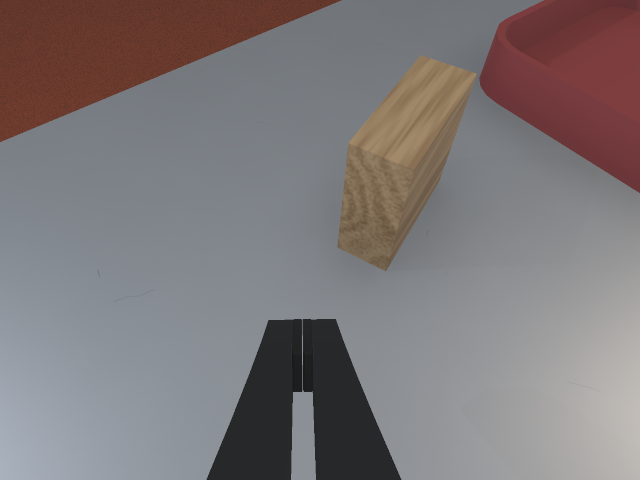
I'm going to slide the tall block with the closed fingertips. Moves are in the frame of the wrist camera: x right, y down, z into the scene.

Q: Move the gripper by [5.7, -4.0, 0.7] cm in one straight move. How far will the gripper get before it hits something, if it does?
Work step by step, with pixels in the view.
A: Path of the gripper's tip: [302, 336] to [499, 193]
Height above the table: 5.7 cm to 7.7 cm
Nothing is in the way.
Answer: All the way

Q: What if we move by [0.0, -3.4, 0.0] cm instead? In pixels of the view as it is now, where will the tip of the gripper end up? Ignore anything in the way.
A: [302, 213]

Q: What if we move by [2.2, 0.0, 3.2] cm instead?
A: [368, 316]

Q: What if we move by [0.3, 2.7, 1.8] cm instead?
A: [315, 408]

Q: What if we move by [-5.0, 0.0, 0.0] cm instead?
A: [122, 336]

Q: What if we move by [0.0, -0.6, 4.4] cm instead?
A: [307, 294]

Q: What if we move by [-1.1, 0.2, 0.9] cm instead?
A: [268, 337]

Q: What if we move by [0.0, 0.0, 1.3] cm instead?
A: [304, 327]
